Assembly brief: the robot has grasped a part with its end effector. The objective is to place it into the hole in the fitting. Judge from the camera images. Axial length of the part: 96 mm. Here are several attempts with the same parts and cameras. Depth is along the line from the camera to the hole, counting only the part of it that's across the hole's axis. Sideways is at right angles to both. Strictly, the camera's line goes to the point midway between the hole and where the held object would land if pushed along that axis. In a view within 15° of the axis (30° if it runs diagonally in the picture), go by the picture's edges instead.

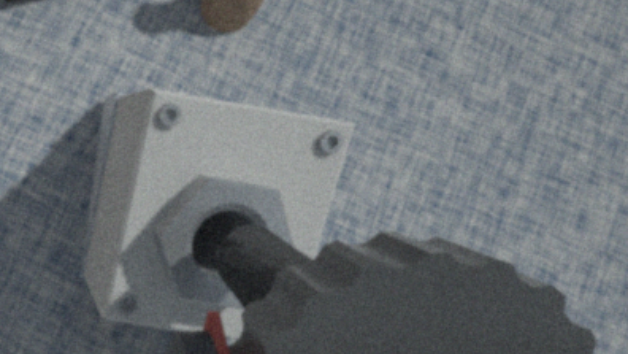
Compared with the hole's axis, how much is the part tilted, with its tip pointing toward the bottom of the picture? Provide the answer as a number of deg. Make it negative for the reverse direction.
-3
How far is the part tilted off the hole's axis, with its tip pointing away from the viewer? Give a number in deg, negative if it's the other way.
5
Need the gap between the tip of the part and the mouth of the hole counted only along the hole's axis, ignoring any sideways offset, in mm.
8.0 mm

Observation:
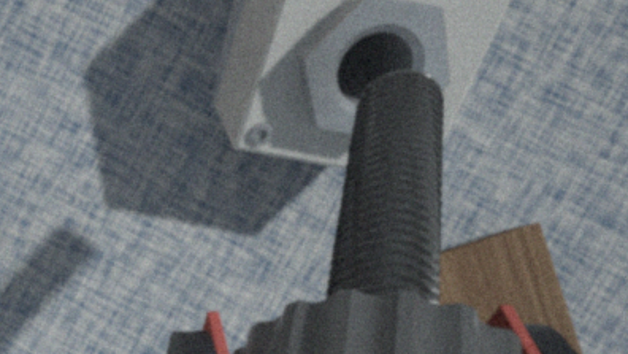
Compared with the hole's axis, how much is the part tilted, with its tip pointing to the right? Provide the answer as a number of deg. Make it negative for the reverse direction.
13
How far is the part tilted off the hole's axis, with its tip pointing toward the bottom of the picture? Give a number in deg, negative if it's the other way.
-17
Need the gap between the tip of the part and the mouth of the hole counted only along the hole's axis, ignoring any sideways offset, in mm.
32.4 mm

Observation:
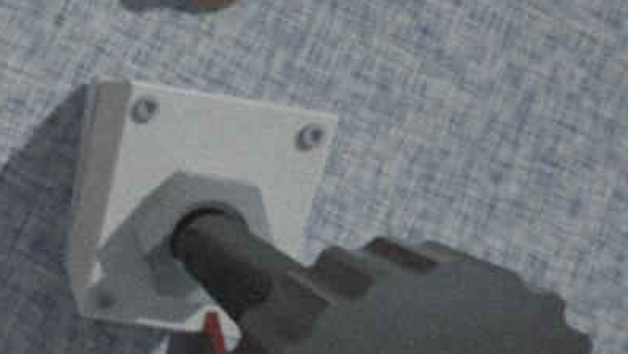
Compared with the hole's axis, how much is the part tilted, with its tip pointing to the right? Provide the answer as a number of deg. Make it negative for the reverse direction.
0
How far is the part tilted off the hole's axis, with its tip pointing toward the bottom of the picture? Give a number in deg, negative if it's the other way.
0
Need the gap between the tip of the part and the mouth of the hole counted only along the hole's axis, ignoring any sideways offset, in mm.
3.4 mm

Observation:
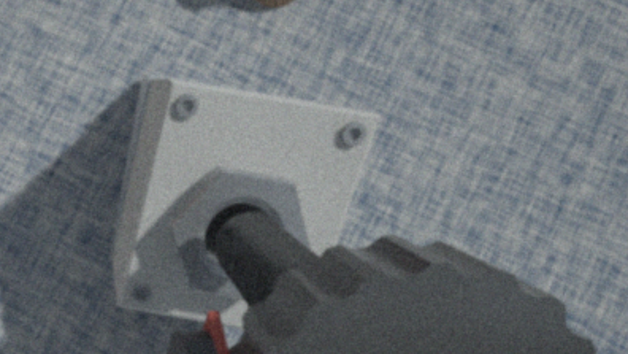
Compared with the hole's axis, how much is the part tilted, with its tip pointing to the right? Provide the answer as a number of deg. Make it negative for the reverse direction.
0
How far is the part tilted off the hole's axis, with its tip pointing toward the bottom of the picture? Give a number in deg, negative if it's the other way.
0
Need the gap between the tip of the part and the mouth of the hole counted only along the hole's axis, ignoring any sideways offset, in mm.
9.0 mm

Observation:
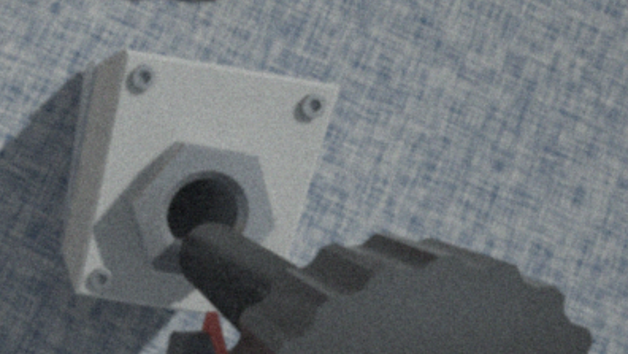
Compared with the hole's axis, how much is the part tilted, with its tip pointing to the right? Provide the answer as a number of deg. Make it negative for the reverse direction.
0
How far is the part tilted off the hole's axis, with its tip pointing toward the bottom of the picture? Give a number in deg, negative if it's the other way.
0
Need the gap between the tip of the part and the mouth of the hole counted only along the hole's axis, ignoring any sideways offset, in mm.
1.2 mm

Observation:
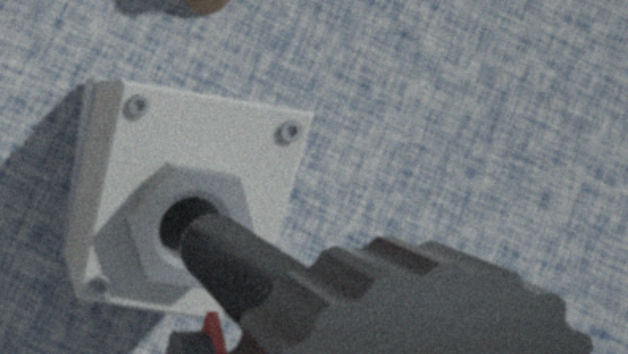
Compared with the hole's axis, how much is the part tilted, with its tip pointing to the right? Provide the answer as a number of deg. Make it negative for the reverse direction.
0
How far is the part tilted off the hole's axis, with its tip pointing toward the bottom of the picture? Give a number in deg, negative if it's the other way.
0
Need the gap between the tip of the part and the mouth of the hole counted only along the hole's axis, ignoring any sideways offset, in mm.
19.7 mm

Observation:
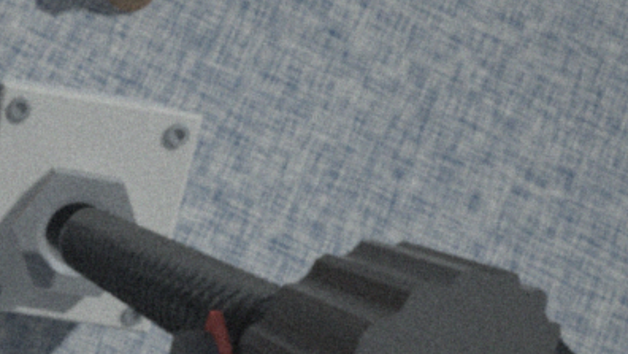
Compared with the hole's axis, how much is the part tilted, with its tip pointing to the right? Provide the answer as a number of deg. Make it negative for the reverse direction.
-20
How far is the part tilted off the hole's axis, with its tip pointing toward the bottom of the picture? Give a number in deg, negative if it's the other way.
-1
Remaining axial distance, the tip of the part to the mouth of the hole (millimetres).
Hard to tell when looking along the axis: roughly 6 to 26 mm. A look from the side would settle it.

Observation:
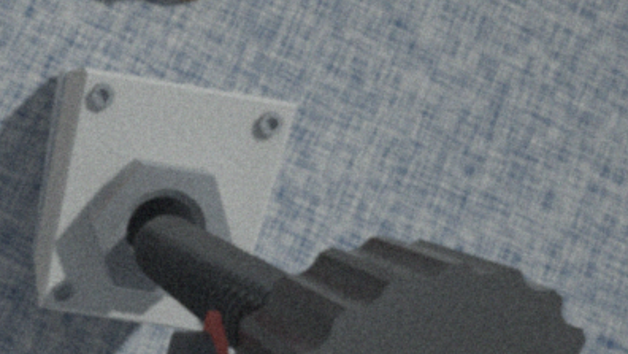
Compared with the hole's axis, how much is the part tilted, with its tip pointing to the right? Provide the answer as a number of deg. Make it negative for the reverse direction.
-7
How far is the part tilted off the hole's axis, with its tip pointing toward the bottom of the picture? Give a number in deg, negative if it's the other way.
0
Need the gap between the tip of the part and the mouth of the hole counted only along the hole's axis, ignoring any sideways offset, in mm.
2.6 mm
